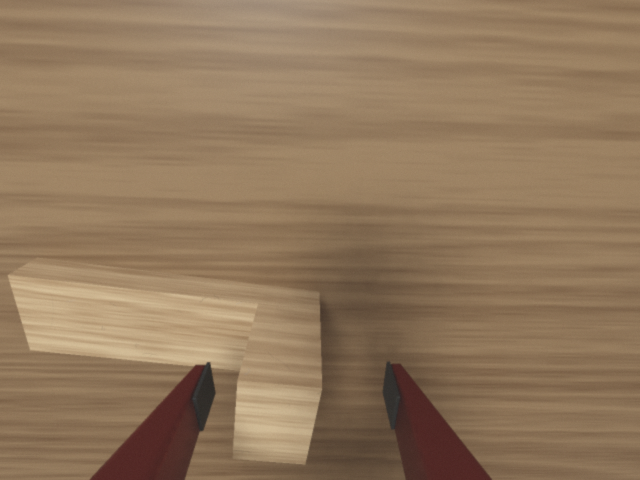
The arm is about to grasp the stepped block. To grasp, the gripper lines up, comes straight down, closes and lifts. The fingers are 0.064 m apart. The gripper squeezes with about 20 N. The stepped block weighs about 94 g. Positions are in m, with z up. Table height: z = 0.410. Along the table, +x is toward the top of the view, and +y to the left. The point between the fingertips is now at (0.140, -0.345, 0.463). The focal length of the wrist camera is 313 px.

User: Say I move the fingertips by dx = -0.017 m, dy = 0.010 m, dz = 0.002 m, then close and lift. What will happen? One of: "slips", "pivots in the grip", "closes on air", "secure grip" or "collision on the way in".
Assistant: secure grip
